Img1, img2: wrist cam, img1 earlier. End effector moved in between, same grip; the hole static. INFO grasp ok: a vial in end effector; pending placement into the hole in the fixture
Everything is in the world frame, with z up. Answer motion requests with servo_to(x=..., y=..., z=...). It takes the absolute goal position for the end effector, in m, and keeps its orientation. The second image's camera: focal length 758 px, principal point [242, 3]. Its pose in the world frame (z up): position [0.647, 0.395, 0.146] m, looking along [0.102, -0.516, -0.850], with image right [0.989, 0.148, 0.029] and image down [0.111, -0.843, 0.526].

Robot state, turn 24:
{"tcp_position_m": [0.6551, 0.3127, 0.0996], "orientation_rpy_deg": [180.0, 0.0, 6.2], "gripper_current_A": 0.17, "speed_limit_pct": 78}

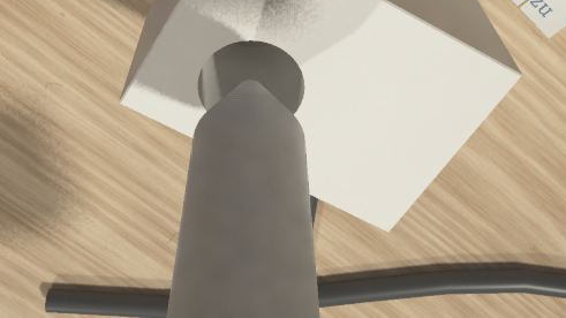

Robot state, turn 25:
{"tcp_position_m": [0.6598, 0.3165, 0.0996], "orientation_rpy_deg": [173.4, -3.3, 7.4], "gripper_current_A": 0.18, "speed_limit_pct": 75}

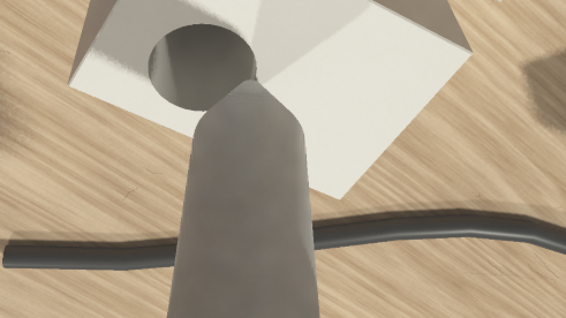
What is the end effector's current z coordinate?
0.0996 m
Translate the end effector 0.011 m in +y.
servo_to(x=0.6598, y=0.3275, z=0.0996)
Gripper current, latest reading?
0.18 A
